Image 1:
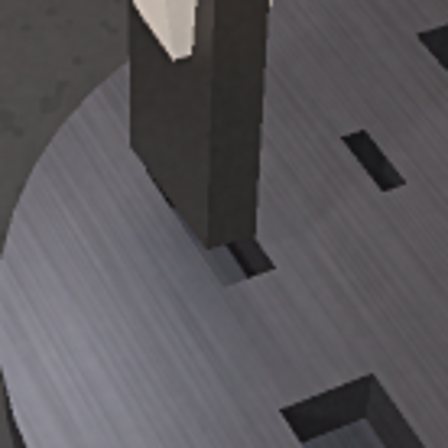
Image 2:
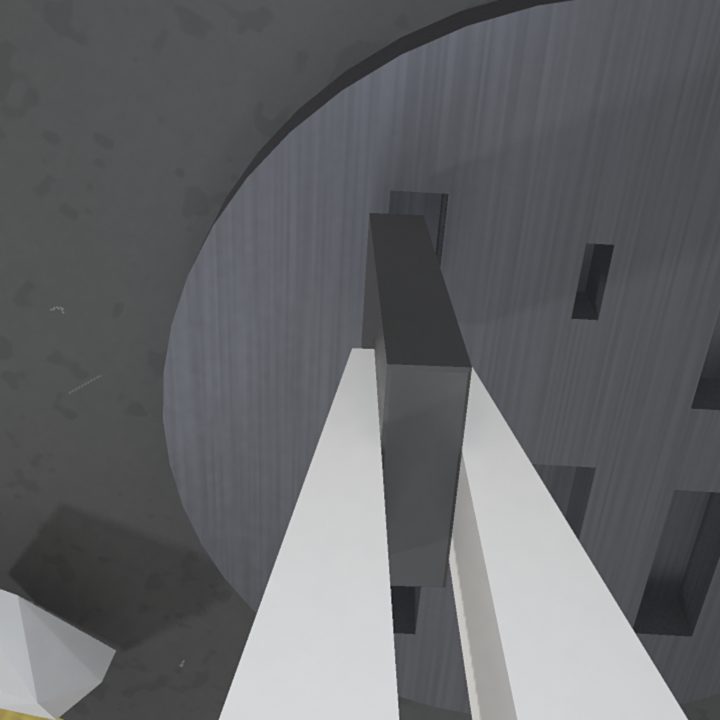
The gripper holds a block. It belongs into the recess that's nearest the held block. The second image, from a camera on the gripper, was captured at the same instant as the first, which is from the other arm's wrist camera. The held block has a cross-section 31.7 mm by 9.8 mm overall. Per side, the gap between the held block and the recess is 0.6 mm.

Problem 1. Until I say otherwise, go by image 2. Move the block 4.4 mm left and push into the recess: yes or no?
No. That move goes the wrong way. Tilt the block's rear end 3.0° left and 4.8° away from the camera, pivoting on its tip. Move the block 4.4 mm right. Then guide it straight in.
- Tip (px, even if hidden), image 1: (191, 191)
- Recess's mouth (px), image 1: (209, 218)
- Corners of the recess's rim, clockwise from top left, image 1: (145, 170), (196, 152), (276, 268), (223, 288)
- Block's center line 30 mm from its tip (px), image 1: (194, 57)
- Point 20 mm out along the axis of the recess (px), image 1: (212, 142)
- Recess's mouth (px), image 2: (412, 272)
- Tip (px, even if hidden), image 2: (390, 295)
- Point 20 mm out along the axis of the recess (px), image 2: (415, 319)
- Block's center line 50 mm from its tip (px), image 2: (410, 428)
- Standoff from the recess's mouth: 9.8 mm
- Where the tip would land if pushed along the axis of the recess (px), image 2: (389, 273)
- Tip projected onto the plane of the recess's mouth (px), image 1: (190, 227)
